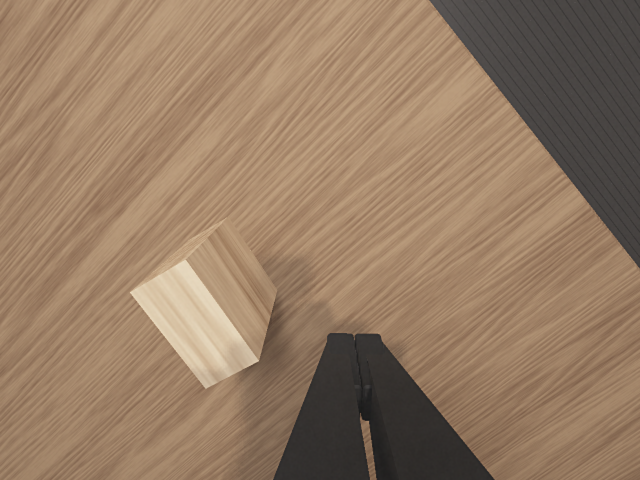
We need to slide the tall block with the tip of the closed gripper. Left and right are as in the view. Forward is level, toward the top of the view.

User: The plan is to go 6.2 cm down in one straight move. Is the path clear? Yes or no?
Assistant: Yes
